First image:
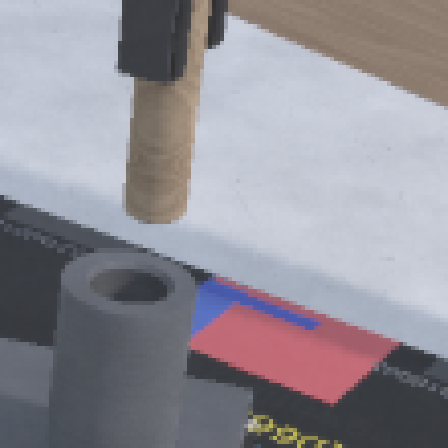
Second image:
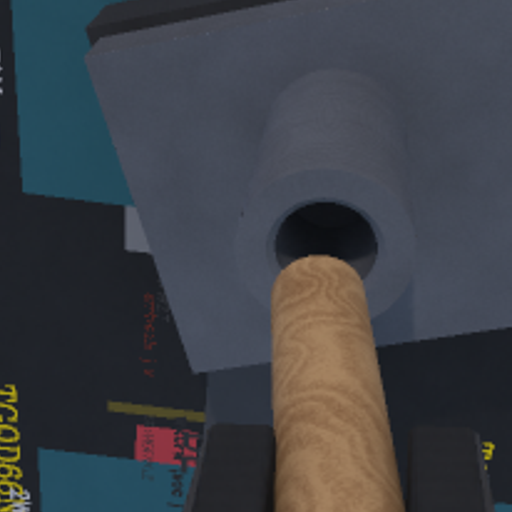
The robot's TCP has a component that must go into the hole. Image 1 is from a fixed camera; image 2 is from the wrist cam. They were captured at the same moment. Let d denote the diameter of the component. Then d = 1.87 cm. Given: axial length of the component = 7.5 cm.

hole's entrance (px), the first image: x=129, y=281
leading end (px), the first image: x=154, y=209
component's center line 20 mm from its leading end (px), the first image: x=160, y=151
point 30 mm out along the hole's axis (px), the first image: x=140, y=192
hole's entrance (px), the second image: x=325, y=252
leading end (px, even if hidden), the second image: x=317, y=294
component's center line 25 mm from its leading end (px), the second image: x=325, y=367
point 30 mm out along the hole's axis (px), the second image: x=319, y=326
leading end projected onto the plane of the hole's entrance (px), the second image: x=323, y=233
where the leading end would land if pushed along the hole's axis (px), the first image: x=145, y=285

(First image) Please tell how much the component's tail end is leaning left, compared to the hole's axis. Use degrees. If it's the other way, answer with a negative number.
+1.3

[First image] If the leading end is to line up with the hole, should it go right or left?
left

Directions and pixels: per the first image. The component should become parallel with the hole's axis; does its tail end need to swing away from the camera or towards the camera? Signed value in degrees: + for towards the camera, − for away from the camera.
-5.7

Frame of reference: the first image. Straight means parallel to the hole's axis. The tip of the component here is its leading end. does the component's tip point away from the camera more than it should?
yes
